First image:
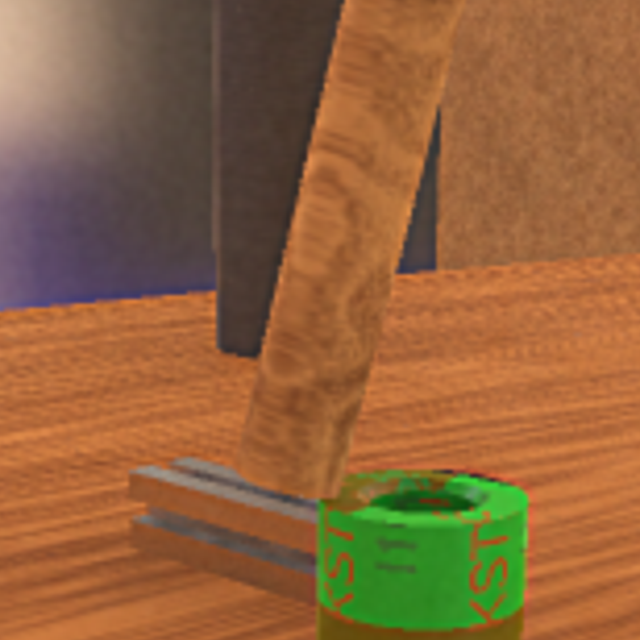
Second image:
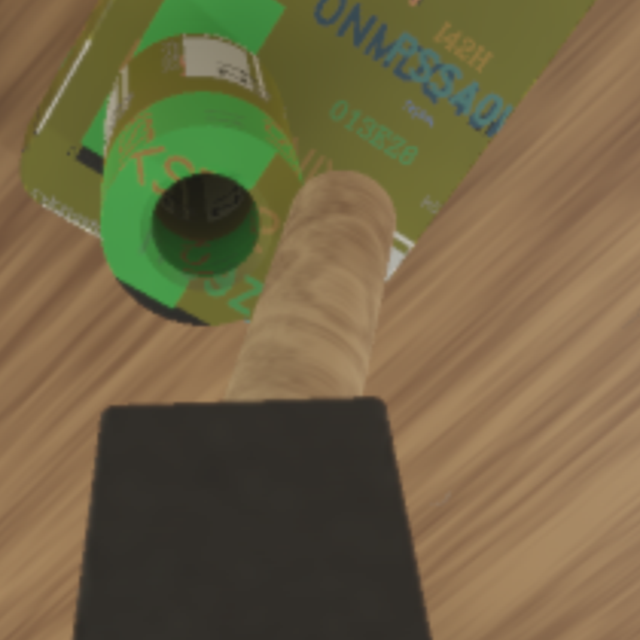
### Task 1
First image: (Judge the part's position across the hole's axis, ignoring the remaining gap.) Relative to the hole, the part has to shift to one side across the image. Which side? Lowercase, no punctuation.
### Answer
right
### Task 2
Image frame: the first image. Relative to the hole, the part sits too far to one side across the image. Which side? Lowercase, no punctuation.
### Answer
left
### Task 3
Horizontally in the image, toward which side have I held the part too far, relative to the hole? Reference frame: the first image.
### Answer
The left.
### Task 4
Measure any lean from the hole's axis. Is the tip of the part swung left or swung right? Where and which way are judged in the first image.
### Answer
It's swung left.
